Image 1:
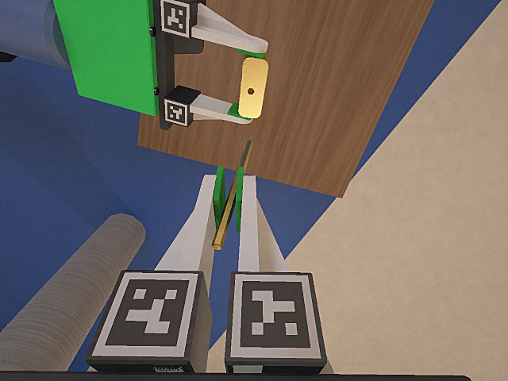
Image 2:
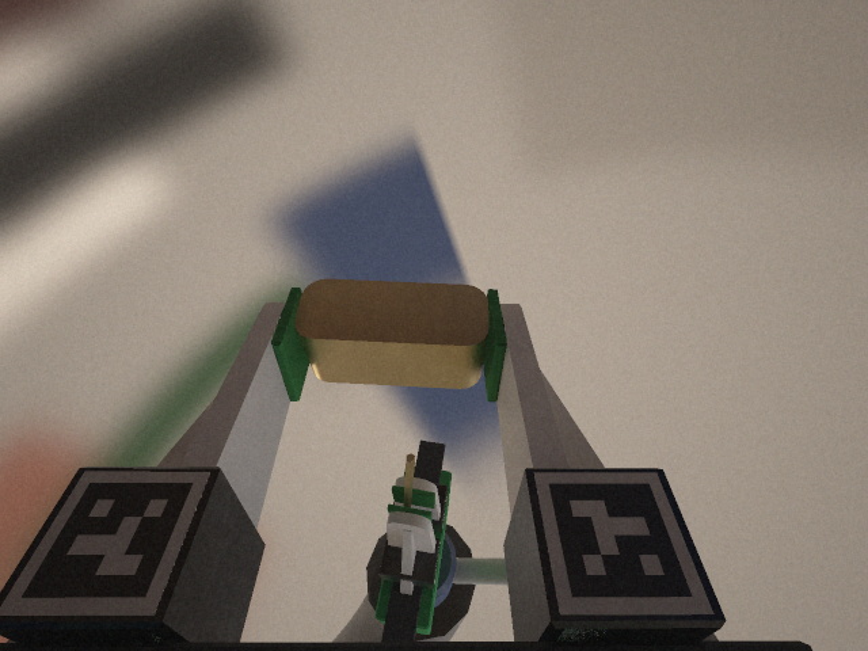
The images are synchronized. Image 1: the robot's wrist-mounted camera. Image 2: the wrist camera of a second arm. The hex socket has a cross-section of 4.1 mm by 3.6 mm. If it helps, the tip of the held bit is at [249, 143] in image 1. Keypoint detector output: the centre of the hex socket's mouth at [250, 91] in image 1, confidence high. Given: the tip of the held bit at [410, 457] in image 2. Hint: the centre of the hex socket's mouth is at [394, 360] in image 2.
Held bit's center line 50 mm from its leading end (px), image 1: [218, 239]
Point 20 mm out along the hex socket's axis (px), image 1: [250, 106]
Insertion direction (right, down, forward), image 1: [0.00, -0.68, 0.73]
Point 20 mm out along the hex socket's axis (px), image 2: [399, 402]
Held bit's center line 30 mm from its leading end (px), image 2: [407, 499]
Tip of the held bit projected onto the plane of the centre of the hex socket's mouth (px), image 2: [400, 360]
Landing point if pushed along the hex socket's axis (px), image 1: [251, 89]

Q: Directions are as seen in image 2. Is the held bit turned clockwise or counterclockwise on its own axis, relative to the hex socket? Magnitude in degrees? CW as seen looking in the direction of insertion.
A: Clockwise, 0.5 deg

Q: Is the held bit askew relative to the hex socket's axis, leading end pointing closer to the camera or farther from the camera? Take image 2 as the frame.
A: Farther

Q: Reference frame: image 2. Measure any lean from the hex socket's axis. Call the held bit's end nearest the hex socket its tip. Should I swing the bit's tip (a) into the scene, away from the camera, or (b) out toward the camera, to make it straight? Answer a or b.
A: b

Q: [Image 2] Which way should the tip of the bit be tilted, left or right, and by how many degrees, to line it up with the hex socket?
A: Left, 5.3 degrees

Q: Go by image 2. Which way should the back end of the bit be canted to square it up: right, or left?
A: It should be canted right.

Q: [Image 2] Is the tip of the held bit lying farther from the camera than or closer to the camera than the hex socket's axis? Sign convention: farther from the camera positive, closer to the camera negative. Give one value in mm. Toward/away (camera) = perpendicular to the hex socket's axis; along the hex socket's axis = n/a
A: 0
